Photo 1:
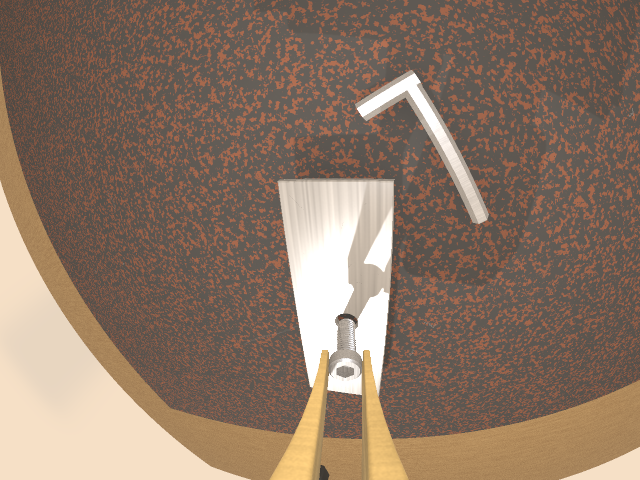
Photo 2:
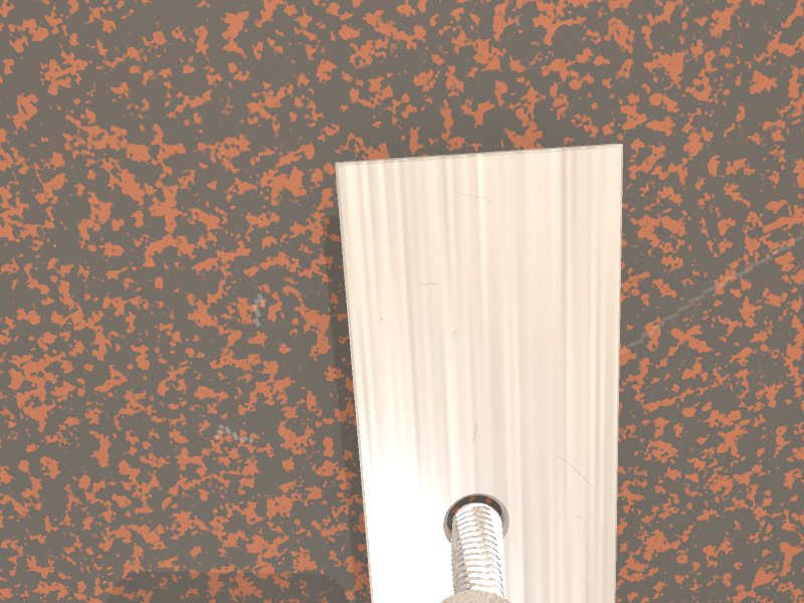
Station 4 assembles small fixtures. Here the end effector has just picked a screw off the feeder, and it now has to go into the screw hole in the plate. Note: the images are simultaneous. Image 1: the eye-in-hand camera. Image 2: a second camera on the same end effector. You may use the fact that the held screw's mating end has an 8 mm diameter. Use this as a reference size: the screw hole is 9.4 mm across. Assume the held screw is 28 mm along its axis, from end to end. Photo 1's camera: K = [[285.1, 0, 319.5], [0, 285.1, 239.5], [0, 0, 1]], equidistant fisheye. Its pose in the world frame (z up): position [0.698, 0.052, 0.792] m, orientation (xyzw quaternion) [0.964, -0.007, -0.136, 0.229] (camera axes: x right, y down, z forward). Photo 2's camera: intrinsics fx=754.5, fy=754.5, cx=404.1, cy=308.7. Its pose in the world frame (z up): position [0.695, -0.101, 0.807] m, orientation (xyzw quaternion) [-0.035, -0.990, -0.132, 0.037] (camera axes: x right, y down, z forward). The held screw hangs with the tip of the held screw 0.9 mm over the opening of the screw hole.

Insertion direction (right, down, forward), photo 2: [-0.08, -0.26, 0.96]
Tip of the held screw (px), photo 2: [477, 522]
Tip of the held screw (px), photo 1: [346, 325]
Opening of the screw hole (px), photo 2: [476, 523]
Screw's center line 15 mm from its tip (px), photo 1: [345, 347]
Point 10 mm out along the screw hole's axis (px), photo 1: [342, 338]

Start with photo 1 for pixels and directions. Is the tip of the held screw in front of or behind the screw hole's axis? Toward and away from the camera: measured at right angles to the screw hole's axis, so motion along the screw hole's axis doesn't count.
Behind

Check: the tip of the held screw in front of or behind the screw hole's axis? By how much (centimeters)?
Behind, 0.08 cm
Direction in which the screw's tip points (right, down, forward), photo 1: [0.09, -0.36, 0.93]
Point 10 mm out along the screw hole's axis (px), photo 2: [488, 559]

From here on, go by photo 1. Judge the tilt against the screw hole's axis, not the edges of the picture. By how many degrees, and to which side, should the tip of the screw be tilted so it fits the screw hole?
9° to the right

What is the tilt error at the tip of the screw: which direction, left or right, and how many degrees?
Left, 9°

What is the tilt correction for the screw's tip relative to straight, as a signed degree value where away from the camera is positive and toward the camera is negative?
-8°

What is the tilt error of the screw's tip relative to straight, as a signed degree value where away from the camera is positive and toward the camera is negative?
+8°
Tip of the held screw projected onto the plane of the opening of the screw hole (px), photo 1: [346, 323]
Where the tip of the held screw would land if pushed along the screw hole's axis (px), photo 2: [476, 519]
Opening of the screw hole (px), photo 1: [346, 322]
